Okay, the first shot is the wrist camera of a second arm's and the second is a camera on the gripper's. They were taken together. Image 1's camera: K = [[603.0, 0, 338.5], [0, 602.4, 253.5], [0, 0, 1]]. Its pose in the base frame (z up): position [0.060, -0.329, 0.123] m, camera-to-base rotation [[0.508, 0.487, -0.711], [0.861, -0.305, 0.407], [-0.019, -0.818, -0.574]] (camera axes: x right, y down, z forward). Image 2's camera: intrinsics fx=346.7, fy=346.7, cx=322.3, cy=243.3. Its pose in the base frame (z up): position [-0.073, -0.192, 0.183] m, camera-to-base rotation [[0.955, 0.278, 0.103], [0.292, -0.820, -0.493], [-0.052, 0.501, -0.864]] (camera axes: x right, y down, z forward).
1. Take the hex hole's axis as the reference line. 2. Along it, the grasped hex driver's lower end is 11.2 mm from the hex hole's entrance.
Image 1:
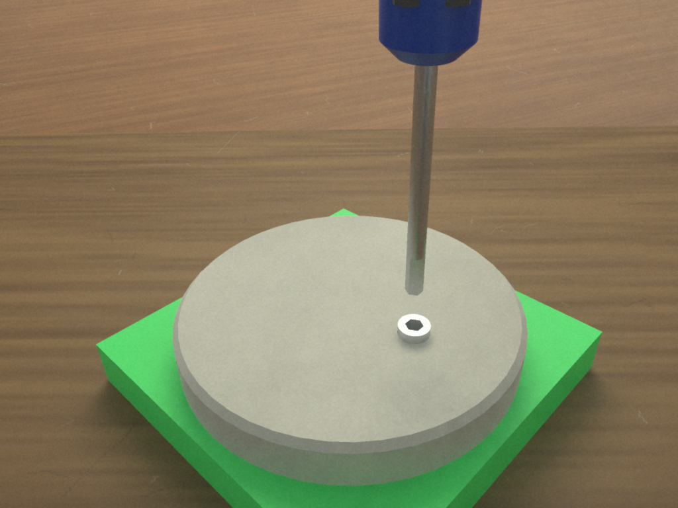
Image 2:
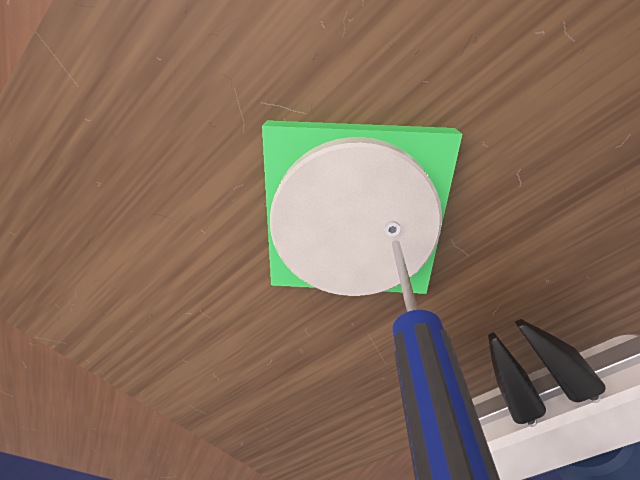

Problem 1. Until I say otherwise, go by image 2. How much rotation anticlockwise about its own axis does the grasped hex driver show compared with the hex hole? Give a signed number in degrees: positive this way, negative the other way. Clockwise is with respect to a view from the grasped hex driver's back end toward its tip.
1
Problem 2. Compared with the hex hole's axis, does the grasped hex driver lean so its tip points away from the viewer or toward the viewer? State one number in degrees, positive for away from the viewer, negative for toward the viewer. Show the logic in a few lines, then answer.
If it were straight, the grasped hex driver would be seen about 31° from end-on
It's seen about 32° from end-on
Its back end leans 32 - 31 = 1° away from the viewer, so its tip points toward the viewer
So: -1
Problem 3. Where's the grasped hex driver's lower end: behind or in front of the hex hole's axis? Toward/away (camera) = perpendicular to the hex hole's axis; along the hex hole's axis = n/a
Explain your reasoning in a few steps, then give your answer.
Image 2: tip at (395, 243), hex hole at (392, 229)
Image 1: tip at (413, 290), hex hole at (414, 324)
Let g be the gap along the axis, d the offset away from image 2's camera, and s the offset to the right in image 2
s ≈ -0.2 mm
In image 2 it looks 6.6 mm out along the axis: 0.48 g + 0.88 d = 6.6
In image 1 it looks 7.5 mm out along the axis: 0.75 g - 0.64 d - 0.18 s = 7.5
Solving: g = 11.2 mm, d = 1.4 mm
So: Behind
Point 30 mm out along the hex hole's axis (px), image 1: (421, 215)
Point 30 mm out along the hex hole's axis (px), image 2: (401, 262)
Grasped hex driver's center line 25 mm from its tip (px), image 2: (403, 274)
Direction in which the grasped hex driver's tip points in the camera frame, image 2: [0.05, -0.52, 0.85]
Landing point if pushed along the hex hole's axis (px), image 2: (392, 232)
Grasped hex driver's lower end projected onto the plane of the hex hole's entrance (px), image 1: (411, 328)
